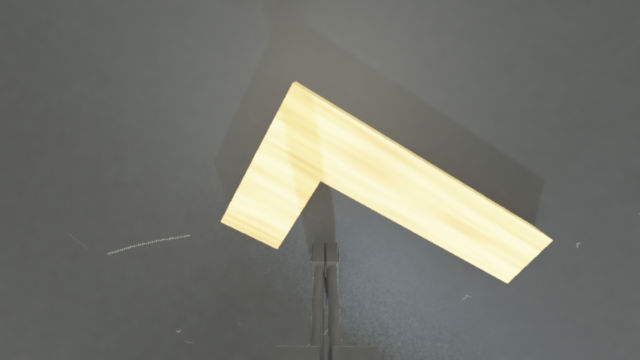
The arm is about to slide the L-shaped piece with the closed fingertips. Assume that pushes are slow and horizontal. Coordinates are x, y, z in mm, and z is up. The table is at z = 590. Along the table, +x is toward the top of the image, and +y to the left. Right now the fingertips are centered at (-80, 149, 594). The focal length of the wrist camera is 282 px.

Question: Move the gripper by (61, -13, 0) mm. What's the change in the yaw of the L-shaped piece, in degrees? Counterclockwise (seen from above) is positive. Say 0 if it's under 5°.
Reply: -20
